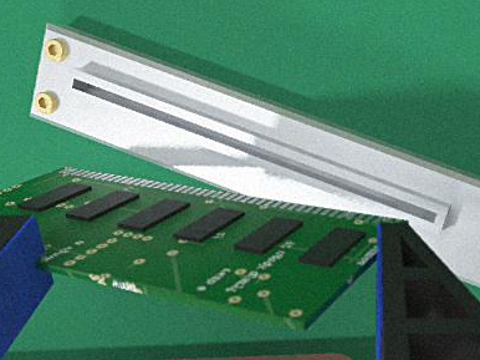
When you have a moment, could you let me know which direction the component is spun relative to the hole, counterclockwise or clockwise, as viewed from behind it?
Counterclockwise
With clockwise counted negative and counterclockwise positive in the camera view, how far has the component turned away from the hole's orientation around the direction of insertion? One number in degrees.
+16°
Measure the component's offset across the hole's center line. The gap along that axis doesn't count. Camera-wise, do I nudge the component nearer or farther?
nearer
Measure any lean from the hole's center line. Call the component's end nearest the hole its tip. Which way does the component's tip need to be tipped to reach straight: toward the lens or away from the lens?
Away from the lens, by 16°.
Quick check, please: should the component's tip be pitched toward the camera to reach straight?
No
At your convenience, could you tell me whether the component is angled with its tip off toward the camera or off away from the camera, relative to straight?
Toward
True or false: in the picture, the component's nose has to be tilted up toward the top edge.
False
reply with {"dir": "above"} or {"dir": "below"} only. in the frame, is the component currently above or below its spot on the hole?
{"dir": "below"}
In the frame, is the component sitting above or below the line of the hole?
Below
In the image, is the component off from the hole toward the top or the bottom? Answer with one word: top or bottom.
bottom
